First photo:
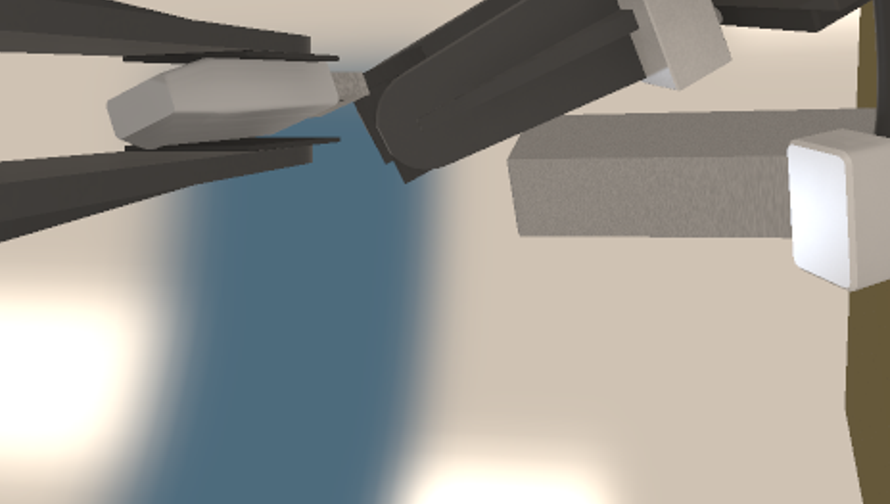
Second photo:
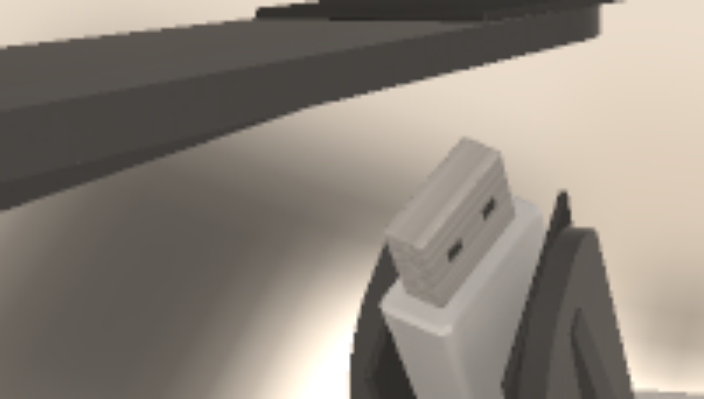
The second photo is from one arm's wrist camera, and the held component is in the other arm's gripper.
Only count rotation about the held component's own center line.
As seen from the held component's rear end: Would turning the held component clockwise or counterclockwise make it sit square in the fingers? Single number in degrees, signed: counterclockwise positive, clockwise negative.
-20
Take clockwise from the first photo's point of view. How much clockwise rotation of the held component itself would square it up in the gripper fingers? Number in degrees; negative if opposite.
20
